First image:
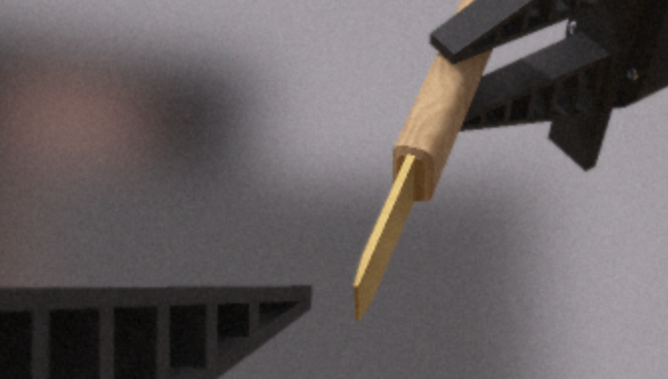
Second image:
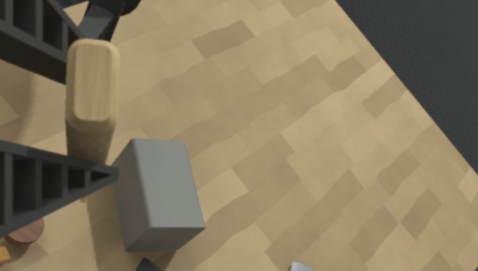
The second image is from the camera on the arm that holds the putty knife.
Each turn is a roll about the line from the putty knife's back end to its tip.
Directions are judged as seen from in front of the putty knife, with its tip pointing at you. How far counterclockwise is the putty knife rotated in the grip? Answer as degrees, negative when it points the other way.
2
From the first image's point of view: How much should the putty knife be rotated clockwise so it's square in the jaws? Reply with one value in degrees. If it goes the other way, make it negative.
2
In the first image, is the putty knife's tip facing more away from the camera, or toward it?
Toward
